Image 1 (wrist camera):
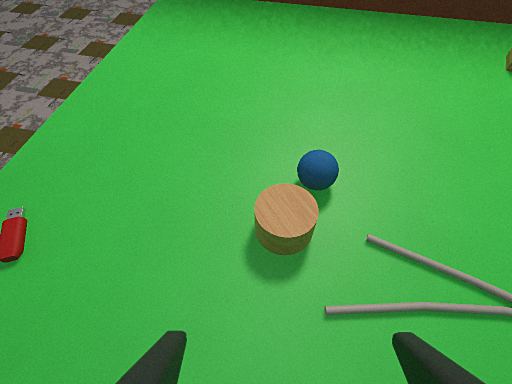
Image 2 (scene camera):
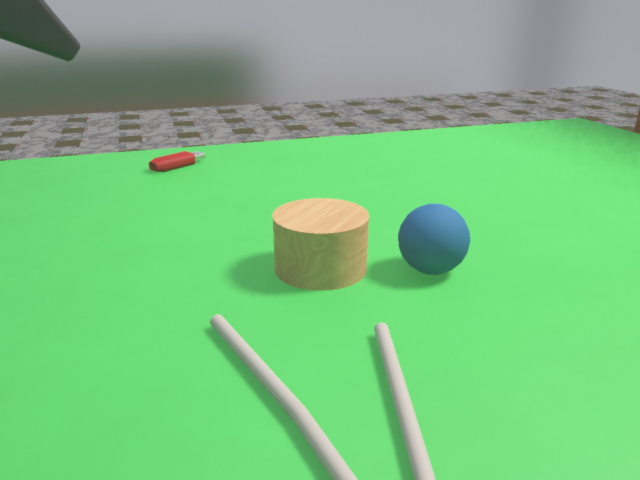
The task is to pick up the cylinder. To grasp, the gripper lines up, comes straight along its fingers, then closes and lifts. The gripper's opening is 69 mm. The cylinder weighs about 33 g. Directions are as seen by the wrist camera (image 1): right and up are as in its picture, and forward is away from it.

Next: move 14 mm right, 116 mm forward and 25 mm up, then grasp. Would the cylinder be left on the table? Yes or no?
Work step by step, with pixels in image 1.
Open fingertips: (243, 225) and (340, 226)
Their height above the table: 35 mm
Way in: clear.
Between the pads: nothing. They close 3 mm to the side of it.
Answer: Yes

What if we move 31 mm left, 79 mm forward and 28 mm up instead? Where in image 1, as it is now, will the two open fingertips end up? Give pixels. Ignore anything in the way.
(164, 227) and (281, 227)

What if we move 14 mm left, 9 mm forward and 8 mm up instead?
(153, 305) and (342, 306)

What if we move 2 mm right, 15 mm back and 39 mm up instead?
(180, 226) and (420, 227)

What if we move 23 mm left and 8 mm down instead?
(117, 359) and (322, 361)

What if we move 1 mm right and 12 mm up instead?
(191, 301) and (396, 302)
